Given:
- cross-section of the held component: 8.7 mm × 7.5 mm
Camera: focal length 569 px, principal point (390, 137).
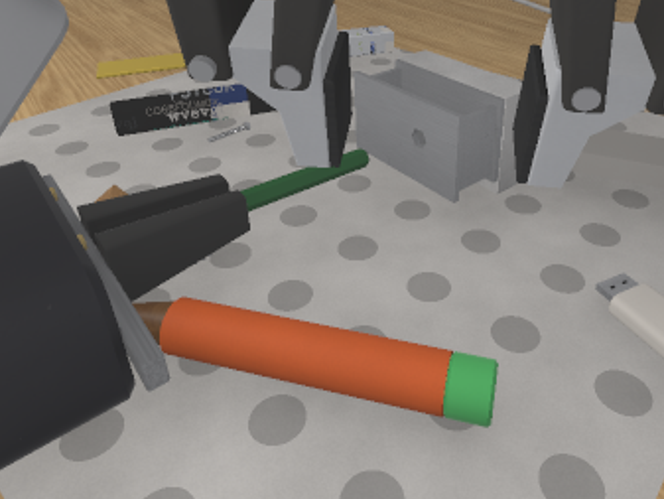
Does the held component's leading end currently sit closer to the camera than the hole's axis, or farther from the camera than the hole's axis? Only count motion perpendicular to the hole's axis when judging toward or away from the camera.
farther

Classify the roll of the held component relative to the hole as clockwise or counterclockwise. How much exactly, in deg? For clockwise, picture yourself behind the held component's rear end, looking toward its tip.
Hard to tell from this view: probably between 31.0 degrees clockwise and 9.0 degrees counterclockwise. I'd look again from closer, or from another side.
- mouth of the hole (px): (418, 138)
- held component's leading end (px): (364, 157)
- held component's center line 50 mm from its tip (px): (263, 194)
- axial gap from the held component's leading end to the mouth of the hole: 29 mm
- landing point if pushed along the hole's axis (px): (413, 137)
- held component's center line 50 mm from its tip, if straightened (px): (263, 196)
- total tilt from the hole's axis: 1.2 degrees
